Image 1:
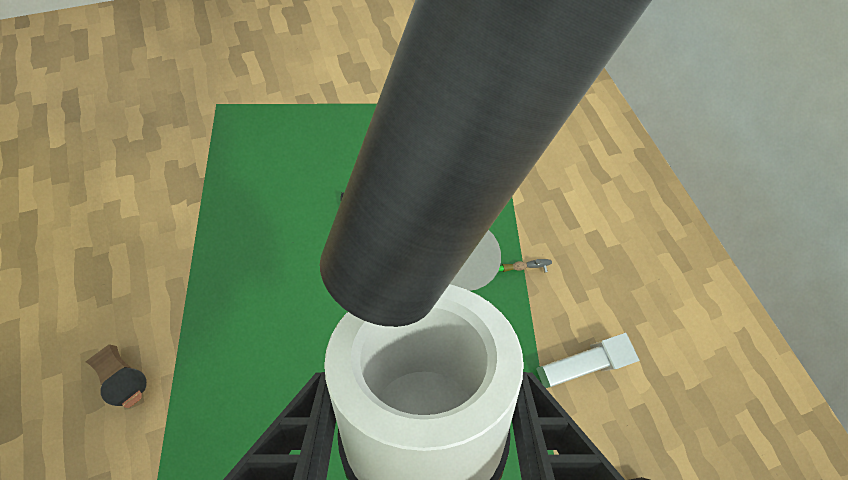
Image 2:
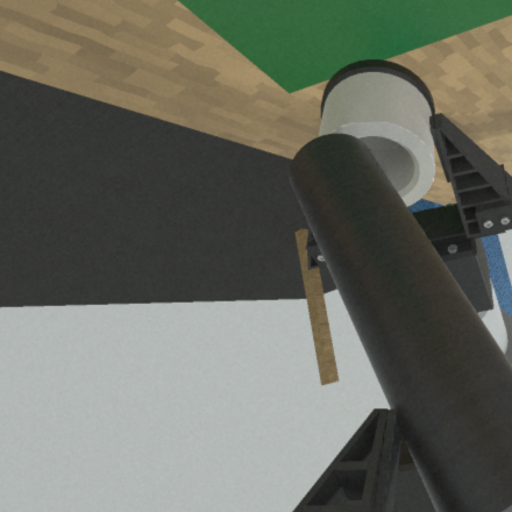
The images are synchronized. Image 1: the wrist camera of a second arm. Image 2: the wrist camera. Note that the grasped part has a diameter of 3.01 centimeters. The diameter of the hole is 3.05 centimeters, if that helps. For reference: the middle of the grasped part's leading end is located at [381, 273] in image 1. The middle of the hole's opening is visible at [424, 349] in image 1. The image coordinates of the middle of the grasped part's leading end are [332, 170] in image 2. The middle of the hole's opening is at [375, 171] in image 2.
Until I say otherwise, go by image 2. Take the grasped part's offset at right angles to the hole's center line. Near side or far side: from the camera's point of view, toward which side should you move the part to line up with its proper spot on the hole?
Far side
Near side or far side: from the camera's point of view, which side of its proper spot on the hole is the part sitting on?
Near side
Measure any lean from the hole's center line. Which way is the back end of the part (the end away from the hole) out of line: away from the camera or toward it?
Toward it
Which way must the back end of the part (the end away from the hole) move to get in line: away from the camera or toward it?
Away from the camera
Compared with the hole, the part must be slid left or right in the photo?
Right
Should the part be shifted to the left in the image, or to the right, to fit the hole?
It should be shifted to the right.
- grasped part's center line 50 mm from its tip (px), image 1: [478, 90]
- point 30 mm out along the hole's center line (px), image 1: [424, 253]
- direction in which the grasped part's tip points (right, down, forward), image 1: [-0.40, 0.68, 0.62]
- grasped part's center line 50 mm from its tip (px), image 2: [385, 265]
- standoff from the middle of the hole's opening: 11.7 mm
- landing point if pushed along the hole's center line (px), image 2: [335, 150]
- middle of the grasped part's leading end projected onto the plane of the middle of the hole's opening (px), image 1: [384, 306]
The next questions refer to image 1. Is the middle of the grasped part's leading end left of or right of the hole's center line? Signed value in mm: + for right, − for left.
-9.4
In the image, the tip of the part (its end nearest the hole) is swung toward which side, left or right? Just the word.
left
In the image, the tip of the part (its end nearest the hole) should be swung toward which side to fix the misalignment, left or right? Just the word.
right
